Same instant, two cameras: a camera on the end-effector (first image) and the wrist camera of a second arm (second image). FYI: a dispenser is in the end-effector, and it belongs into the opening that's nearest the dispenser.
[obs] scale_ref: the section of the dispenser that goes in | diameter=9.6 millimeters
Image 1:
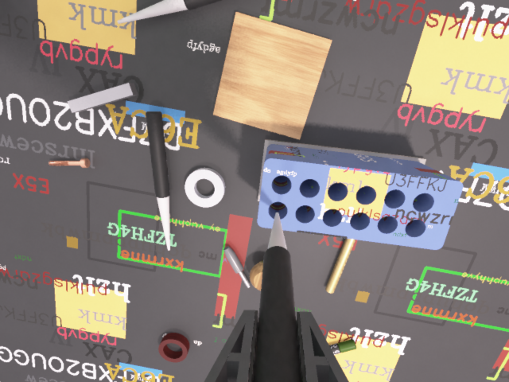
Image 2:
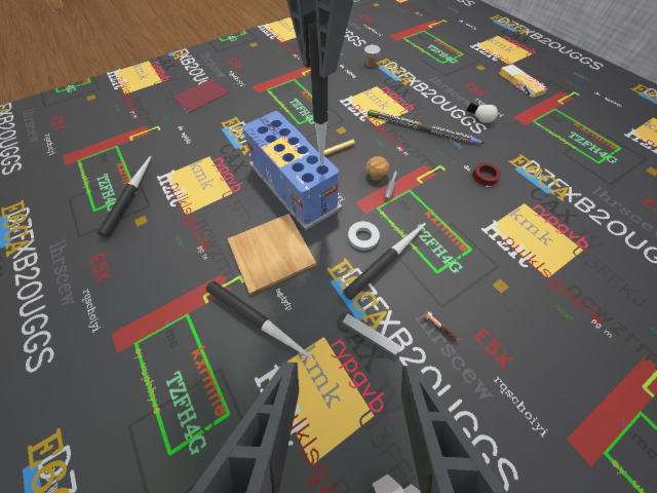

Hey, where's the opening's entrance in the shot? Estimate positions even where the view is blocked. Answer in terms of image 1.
(277, 210)
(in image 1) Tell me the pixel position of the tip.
(277, 213)
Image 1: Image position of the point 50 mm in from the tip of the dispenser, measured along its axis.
(277, 260)
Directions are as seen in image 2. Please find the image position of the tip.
(322, 165)
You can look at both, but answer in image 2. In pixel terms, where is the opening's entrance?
(322, 169)
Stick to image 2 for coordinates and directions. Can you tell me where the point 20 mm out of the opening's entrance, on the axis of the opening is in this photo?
(321, 153)
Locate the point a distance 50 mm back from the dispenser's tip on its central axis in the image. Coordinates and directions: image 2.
(320, 116)
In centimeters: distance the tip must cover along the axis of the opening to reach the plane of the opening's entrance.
0.61 cm
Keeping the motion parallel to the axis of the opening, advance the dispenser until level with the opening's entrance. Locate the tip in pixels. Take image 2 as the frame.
(322, 170)
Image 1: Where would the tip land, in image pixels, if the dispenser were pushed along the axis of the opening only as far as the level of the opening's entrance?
(277, 209)
